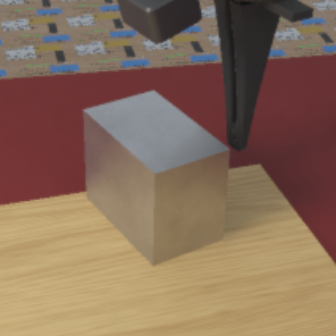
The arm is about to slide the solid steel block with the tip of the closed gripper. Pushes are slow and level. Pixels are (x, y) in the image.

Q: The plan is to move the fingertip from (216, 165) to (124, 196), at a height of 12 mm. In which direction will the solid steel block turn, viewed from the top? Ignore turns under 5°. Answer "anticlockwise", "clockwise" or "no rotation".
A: anticlockwise
